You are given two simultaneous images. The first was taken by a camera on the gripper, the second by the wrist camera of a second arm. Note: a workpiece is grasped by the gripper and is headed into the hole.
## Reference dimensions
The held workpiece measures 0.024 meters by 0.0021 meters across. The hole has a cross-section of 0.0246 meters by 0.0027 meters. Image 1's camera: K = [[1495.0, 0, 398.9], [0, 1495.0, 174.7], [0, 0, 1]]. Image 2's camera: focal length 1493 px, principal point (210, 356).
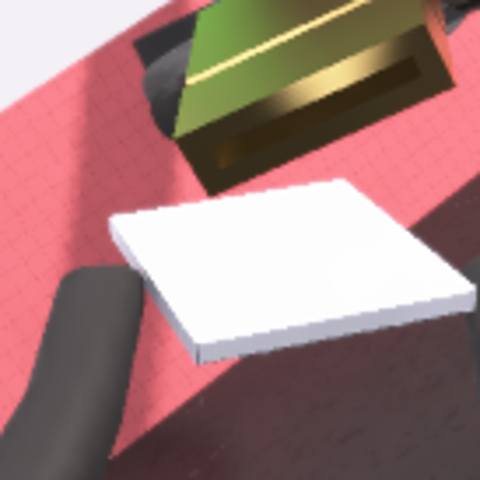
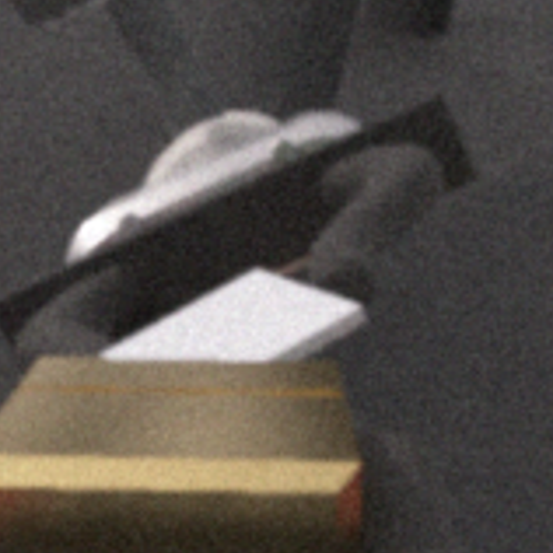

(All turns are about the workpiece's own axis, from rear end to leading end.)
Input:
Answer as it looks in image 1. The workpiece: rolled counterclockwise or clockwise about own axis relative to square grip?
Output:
counterclockwise
